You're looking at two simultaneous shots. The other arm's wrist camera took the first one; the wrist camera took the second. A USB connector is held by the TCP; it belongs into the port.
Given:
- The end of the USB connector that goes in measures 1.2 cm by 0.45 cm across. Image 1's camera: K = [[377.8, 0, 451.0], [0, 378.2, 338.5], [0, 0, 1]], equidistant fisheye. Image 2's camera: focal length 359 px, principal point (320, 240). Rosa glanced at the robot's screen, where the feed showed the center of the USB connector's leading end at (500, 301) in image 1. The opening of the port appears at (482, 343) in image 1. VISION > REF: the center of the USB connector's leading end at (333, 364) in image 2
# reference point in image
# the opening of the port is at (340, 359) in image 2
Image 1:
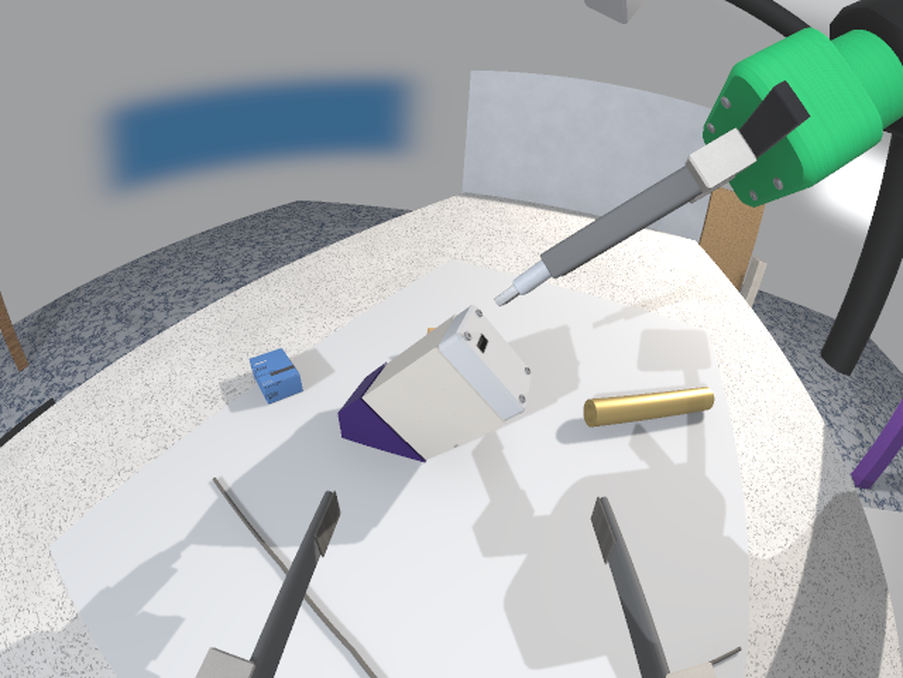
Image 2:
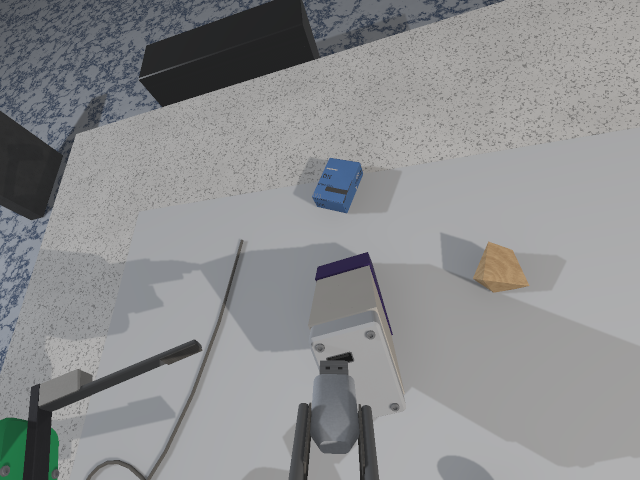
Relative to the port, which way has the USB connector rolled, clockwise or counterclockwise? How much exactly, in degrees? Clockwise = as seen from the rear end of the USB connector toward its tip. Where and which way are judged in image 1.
19 degrees clockwise
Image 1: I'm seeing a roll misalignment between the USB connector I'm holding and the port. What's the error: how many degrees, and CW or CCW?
19° CW
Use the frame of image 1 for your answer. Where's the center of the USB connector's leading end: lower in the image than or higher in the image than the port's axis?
Higher
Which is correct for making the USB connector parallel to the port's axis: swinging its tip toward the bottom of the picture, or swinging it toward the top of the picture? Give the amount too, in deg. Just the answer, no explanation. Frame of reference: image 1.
1 degree up
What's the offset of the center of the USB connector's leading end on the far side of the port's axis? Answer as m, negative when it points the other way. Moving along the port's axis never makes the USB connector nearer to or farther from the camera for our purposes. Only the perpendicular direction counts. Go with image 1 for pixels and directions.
-0.0021
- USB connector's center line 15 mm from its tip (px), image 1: (525, 283)
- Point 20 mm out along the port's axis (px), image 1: (513, 323)
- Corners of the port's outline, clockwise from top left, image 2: (326, 358), (350, 352), (353, 360), (329, 366)
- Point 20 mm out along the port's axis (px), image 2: (339, 386)
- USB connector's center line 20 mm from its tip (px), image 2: (334, 395)
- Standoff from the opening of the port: 0.0213 m
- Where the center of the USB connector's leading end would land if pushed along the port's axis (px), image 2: (335, 338)
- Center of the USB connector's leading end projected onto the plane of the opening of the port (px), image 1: (467, 324)
